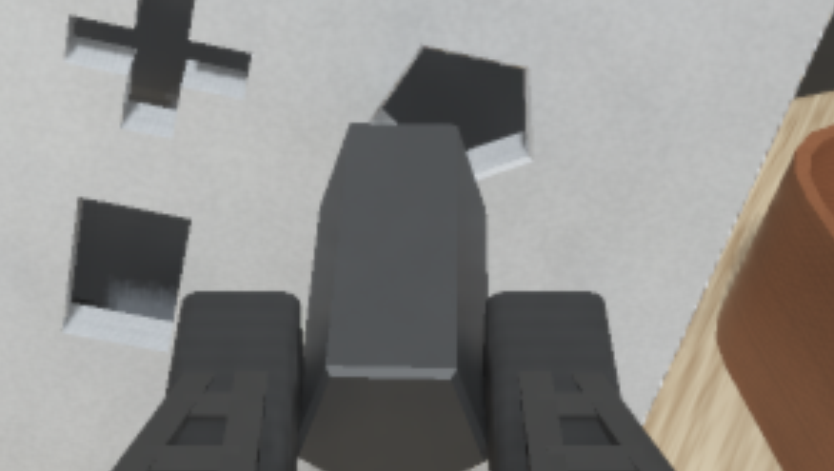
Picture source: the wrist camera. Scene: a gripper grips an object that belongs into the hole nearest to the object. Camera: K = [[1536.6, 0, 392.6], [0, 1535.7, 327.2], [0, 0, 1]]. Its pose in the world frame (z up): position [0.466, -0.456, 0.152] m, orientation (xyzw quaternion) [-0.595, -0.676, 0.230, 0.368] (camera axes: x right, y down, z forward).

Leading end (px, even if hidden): (403, 181)
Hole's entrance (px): (456, 120)
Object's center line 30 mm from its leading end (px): (392, 394)
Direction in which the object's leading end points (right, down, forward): [0.03, -0.64, 0.77]
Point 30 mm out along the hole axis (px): (460, 310)
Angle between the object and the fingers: 2 degrees
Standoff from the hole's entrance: 9 mm
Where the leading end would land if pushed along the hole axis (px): (404, 128)
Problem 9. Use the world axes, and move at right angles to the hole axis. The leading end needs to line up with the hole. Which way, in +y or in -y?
+y
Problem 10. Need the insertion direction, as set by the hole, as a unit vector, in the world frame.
[-1.00, 0.00, 0.00]
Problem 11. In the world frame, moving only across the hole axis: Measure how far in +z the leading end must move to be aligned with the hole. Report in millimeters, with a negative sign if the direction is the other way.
+2
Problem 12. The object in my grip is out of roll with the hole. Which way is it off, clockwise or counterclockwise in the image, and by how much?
Counterclockwise, by 13°.
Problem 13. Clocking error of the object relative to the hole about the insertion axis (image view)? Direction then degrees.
CCW 13 deg
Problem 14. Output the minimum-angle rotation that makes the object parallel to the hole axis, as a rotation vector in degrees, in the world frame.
[0, -1, 1]
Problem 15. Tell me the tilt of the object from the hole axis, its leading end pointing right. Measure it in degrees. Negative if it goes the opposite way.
+1
